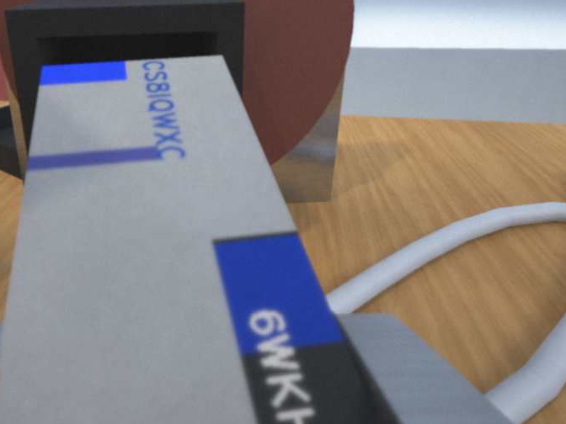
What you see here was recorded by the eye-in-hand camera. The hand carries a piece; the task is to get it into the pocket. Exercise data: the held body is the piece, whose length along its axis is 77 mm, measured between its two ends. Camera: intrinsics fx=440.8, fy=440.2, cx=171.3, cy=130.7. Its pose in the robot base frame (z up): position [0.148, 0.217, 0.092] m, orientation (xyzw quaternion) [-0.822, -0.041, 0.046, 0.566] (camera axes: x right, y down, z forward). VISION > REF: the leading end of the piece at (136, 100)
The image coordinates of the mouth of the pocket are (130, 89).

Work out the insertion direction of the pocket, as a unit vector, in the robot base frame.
[-0.16, 0.99, 0.00]

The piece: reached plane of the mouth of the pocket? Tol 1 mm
no

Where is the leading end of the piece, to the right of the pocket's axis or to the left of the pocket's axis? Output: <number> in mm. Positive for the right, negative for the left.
1.6

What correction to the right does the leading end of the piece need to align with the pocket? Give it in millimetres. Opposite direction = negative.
-1.6

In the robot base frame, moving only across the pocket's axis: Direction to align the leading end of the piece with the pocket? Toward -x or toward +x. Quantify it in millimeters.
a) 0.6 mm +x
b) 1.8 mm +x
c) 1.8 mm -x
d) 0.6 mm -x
c

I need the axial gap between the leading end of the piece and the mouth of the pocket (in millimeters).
13.5 mm

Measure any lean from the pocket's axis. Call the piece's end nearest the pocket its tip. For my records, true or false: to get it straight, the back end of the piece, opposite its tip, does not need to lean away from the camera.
True

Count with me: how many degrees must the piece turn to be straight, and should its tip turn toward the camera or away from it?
19 degrees, away from the camera.

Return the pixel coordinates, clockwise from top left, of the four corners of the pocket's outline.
(36, 37), (217, 31), (216, 135), (50, 143)

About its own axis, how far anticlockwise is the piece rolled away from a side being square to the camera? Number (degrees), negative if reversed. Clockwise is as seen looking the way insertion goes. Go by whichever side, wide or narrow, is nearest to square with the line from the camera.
-4

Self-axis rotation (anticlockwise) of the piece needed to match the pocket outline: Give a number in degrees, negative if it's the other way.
1

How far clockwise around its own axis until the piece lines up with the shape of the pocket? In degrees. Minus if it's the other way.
-1

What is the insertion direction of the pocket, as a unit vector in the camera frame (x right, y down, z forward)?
[-0.04, -0.35, 0.93]

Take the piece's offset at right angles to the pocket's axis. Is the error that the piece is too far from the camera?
No

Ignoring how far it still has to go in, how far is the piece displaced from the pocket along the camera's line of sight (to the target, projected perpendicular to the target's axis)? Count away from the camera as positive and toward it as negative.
-1.4 mm

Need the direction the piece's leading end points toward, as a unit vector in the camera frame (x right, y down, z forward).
[-0.14, -0.65, 0.75]

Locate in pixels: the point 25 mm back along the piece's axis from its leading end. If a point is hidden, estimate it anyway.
(146, 178)

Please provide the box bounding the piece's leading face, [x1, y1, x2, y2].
[45, 56, 219, 139]

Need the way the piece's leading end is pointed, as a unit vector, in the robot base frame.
[-0.24, 0.91, 0.35]

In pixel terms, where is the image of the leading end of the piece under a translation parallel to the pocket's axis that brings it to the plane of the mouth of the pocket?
(137, 85)
